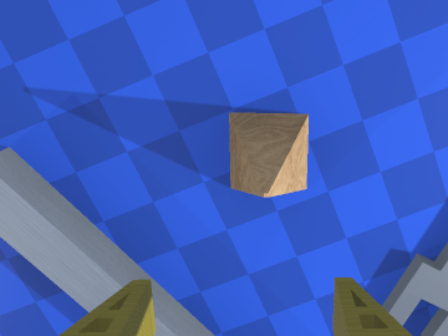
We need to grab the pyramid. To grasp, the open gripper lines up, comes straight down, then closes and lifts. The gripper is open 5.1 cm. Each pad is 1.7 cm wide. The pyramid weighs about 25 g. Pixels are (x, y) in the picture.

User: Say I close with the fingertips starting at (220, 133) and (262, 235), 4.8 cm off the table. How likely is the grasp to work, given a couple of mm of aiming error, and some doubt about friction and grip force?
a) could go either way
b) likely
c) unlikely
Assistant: a
